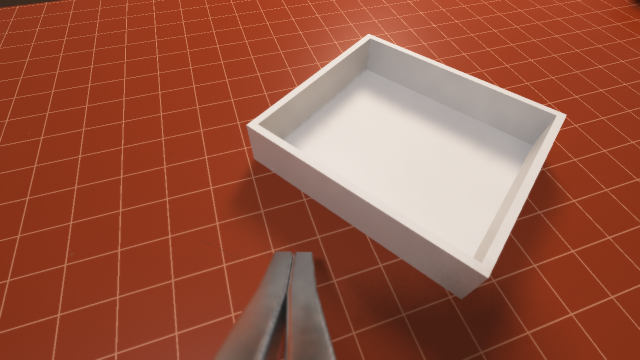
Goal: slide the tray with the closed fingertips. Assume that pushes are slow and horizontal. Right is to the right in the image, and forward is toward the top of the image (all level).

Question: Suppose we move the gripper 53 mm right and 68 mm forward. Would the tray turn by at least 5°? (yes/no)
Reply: no

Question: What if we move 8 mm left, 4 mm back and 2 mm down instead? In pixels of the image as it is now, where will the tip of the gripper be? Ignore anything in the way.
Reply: [273, 277]

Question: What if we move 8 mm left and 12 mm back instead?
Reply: [270, 296]
